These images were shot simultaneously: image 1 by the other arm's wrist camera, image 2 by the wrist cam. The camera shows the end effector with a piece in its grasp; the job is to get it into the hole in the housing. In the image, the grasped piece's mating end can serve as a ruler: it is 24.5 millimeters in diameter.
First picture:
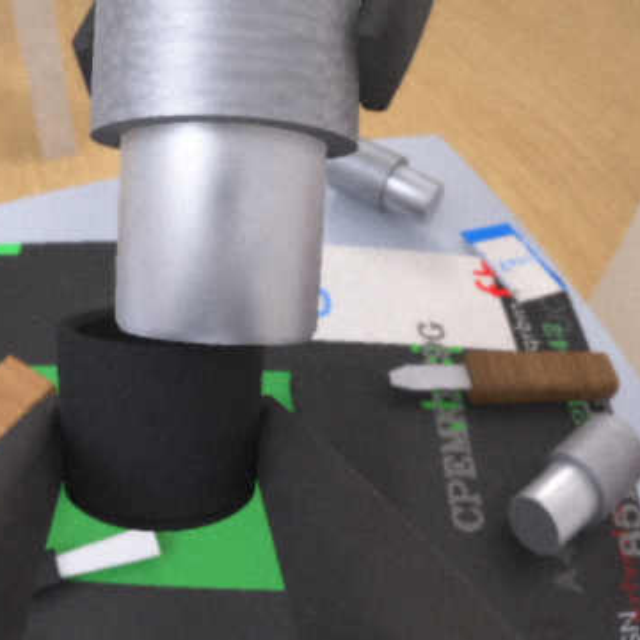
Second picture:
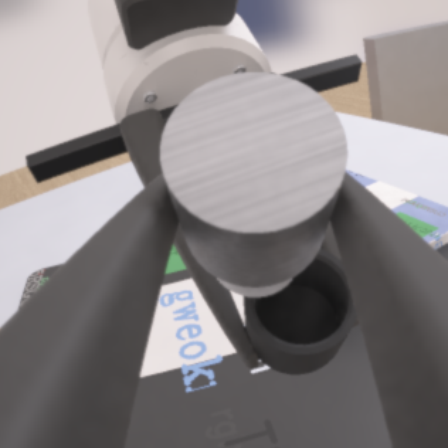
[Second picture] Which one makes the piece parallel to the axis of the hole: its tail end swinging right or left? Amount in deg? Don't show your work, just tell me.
1° left
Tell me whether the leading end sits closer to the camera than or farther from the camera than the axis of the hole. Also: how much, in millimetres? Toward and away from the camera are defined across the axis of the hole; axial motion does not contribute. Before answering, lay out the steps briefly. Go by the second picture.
The second picture: leading end at (254, 253), hole at (301, 297)
The first picture: leading end at (215, 330), hole at (160, 322)
Let g be the gap along the axis, d the offset away from the second picture's camera, and s the offset to the right in the second picture
s ≈ -13.3 mm
In the second picture it looks 8.6 mm out along the axis: 0.35 g + 0.93 d + 0.13 s = 8.6
In the first picture it looks -1.0 mm out along the axis: 0.98 g - 0.18 d + 0.09 s = -1.0
Solving: g = 2.1 mm, d = 10.3 mm
Final answer: 10.3 mm farther
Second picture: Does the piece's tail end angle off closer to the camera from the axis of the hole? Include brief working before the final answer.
If it were straight, the piece would be seen about 25° from end-on
It's seen about 20° from end-on
Its tail end leans 25 - 20 = 5° closer to the camera, so its leading end points farther from the camera
Final answer: yes
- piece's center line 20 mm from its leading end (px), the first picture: (222, 166)
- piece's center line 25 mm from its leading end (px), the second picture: (254, 214)
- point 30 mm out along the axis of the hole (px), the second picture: (313, 247)
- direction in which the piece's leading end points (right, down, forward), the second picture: [-0.03, 0.44, 0.90]
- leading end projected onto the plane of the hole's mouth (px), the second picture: (254, 256)
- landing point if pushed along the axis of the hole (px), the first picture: (215, 347)
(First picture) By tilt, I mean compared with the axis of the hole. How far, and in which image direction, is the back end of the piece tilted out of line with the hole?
2° to the right
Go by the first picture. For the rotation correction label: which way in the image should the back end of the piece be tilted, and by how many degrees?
Left, 2°
